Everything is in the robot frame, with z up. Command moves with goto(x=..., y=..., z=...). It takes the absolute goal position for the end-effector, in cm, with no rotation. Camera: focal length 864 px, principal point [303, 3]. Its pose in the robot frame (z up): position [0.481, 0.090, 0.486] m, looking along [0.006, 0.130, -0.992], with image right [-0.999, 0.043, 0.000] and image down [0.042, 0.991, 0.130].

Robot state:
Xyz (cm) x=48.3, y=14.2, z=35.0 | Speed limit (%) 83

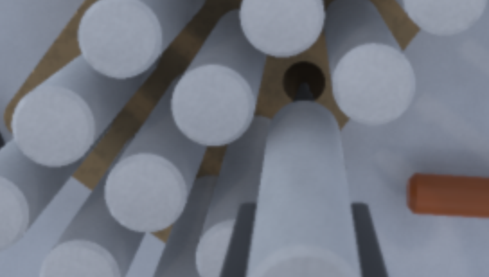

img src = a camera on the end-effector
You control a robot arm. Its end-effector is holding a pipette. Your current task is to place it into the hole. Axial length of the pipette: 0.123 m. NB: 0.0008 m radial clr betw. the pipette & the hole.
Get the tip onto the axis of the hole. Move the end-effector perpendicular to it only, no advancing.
goto(x=48.3, y=14.2, z=35.0)
